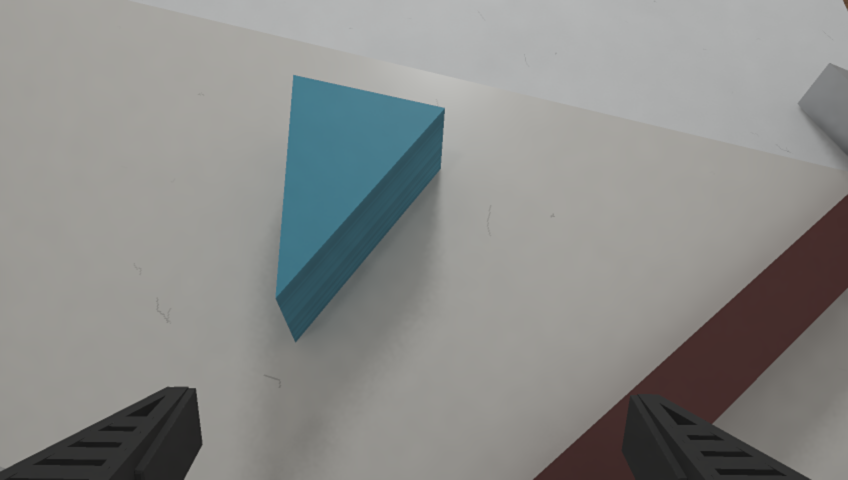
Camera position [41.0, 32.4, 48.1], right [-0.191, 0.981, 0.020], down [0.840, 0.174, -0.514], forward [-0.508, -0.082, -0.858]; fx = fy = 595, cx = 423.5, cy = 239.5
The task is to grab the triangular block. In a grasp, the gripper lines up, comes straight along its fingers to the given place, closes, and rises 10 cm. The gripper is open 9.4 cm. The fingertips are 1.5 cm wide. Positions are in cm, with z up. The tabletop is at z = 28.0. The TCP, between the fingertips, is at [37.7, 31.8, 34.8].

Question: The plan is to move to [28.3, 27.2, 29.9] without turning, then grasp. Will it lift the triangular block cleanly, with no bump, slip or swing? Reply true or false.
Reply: true

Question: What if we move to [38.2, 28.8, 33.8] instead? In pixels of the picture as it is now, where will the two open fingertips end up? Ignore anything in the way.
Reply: [80, 422] and [481, 428]

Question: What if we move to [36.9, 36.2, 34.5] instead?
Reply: [400, 423] and [816, 430]

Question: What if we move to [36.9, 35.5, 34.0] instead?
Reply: [371, 423] and [772, 429]
